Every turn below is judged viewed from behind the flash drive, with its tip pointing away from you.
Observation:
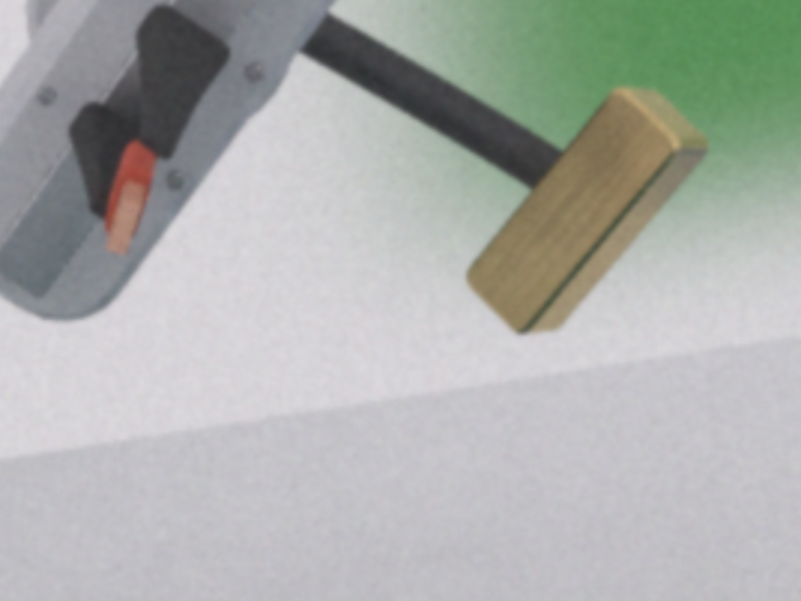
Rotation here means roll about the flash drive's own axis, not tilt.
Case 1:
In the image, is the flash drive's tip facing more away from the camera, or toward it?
Toward
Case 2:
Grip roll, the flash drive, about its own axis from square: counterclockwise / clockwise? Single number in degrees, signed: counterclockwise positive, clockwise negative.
-16.3
